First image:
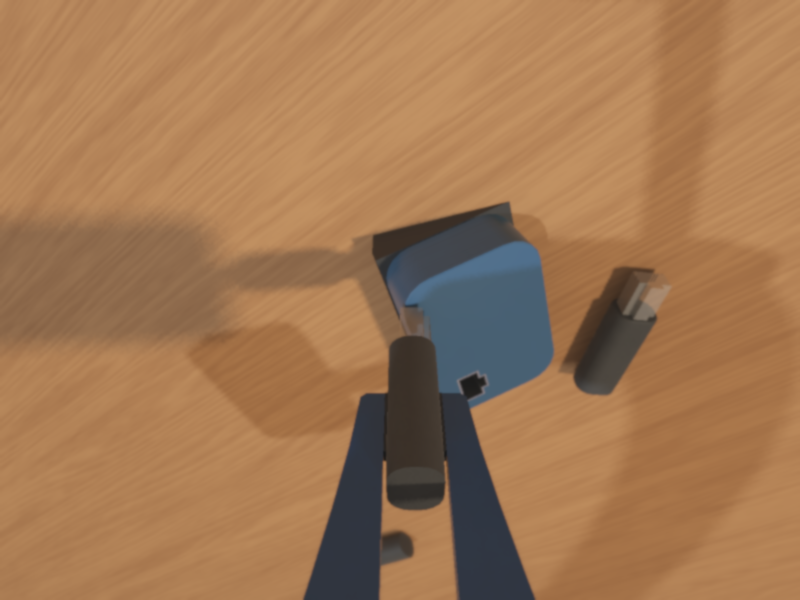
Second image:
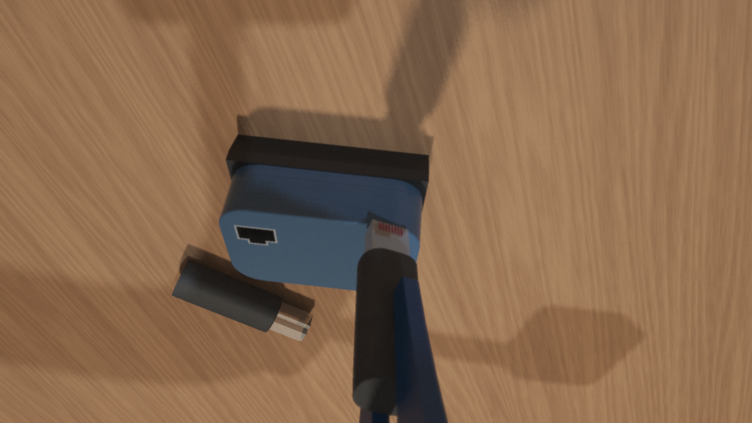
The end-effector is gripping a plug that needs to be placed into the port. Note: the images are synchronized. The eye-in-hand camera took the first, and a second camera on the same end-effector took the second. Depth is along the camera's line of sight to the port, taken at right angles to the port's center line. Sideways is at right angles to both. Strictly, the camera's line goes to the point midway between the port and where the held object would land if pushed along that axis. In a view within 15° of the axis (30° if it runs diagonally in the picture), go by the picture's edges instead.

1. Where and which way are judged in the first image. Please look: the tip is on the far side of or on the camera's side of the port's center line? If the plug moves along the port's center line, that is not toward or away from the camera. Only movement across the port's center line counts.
Camera's side
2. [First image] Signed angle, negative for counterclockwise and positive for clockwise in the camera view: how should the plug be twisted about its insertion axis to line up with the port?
-17°
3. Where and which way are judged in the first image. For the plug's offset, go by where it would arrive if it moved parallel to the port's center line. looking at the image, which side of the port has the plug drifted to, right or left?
left
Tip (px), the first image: (411, 321)
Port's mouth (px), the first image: (471, 386)
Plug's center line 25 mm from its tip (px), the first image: (412, 382)
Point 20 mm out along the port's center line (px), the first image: (496, 429)
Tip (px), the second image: (386, 231)
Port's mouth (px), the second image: (256, 234)
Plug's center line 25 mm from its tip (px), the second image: (387, 292)
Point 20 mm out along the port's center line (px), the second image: (241, 289)
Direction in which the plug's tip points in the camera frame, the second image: [0.00, -0.61, 0.79]
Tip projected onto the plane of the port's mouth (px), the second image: (386, 228)
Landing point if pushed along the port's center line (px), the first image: (409, 319)
